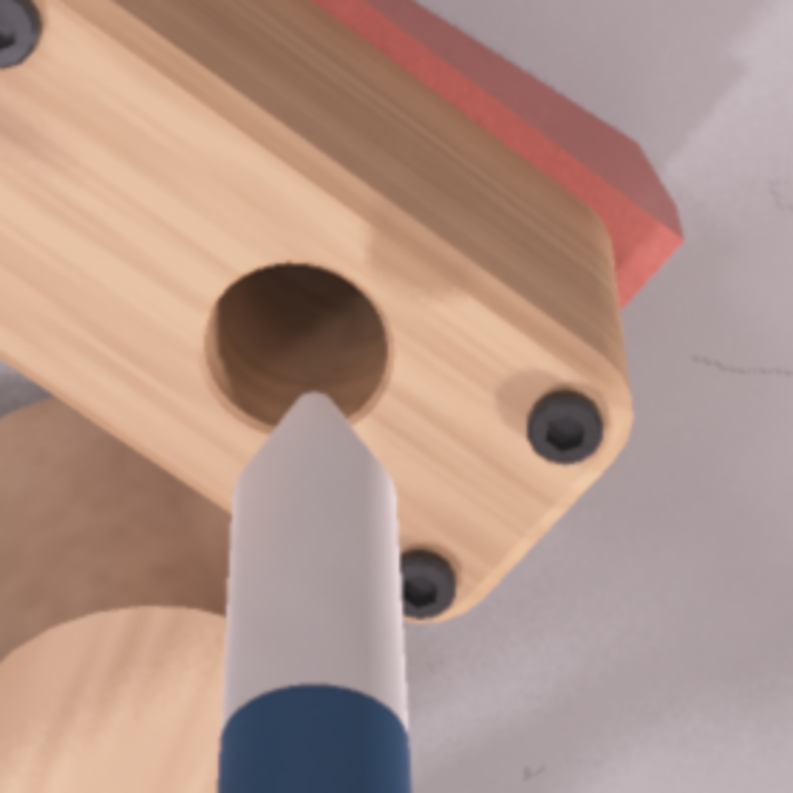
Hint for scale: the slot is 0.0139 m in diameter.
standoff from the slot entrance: 12.3 mm
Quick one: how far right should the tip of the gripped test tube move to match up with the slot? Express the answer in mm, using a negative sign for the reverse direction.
-2.3
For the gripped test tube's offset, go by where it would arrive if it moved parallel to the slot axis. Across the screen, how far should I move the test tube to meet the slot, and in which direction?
2.3 mm to the left
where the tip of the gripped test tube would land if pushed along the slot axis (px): (330,332)
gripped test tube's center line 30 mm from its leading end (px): (314,749)
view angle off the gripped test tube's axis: 39°
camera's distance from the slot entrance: 13.7 cm
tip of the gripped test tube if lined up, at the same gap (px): (275,426)
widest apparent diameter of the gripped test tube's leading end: 38 px
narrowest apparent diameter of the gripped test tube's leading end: 30 px
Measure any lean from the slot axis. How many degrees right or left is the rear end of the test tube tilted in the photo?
8° right.
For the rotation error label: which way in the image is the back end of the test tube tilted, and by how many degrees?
Right, 8°
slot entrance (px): (294,351)
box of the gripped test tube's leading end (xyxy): [295, 392, 333, 422]
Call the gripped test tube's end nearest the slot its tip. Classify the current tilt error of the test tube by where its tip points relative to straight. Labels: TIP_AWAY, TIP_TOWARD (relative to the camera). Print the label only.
TIP_TOWARD
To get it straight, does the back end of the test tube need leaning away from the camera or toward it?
Toward the camera
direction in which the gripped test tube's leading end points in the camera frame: [0.00, -0.63, 0.78]
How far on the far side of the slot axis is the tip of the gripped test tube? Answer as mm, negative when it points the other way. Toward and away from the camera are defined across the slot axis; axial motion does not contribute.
-2.1
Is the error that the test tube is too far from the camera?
No
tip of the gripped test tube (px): (314,407)
